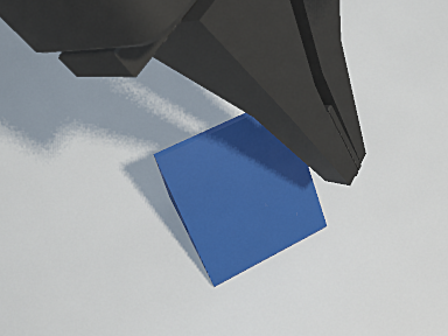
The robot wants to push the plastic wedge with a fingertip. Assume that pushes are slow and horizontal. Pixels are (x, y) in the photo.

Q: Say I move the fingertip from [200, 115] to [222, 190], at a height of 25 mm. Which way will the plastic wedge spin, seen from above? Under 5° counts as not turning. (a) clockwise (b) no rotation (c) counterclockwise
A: c
